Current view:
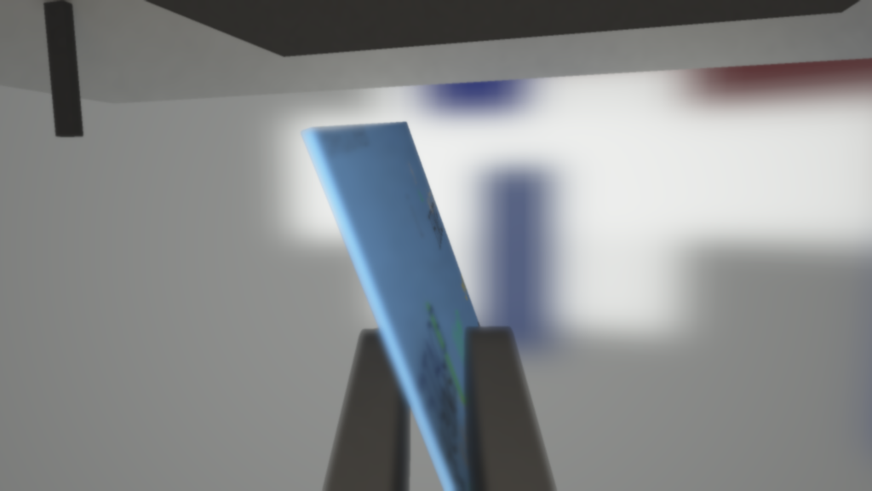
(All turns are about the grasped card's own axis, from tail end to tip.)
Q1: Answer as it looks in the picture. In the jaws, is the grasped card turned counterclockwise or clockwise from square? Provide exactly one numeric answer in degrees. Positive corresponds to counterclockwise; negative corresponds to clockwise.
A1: +18.6
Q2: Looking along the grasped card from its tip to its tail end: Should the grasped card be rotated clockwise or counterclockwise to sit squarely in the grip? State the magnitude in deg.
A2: counterclockwise, 18.6 degrees
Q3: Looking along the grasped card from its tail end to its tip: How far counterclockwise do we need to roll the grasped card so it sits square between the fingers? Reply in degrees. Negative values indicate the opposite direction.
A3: -18.6
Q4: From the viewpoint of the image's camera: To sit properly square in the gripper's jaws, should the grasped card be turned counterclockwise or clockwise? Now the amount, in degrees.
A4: clockwise, 18.6 degrees
